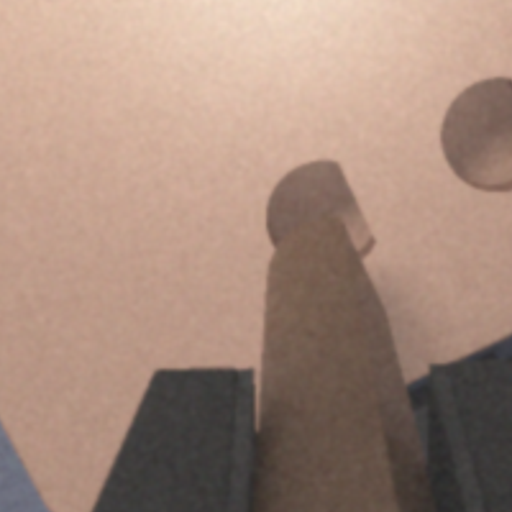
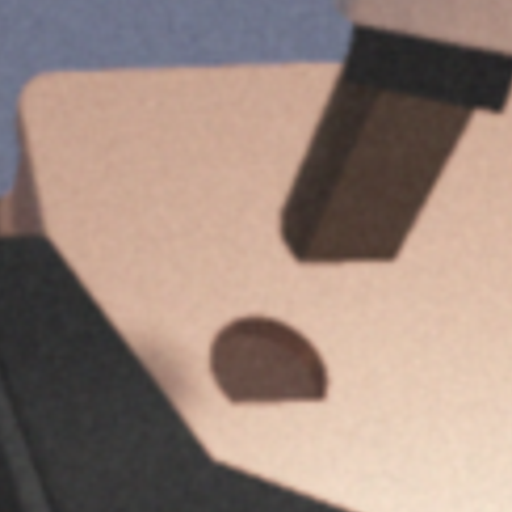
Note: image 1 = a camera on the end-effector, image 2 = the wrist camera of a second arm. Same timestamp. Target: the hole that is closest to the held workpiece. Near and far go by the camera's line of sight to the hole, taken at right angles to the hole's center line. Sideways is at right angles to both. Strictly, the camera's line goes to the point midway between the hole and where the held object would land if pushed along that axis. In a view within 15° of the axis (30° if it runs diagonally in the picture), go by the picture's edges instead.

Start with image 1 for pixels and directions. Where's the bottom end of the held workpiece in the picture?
(330, 279)
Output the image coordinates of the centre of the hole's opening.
(324, 217)
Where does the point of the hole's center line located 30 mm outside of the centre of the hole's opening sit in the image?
(334, 294)
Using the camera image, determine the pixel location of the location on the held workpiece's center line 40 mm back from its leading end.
(354, 470)
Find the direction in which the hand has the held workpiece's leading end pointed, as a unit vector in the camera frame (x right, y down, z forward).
[-0.07, -0.12, 0.99]
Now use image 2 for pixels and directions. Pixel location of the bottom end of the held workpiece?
(336, 235)
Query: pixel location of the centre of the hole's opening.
(268, 368)
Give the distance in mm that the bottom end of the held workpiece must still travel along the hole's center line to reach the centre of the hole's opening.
27 mm
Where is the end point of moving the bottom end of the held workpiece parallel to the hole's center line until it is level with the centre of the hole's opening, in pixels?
(273, 368)
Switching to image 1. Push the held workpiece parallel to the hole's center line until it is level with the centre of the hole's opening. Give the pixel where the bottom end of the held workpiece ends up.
(322, 213)
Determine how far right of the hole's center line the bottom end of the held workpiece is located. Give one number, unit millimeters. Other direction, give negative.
0
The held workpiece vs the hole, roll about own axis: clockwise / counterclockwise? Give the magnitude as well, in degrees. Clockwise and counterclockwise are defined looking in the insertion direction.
0°
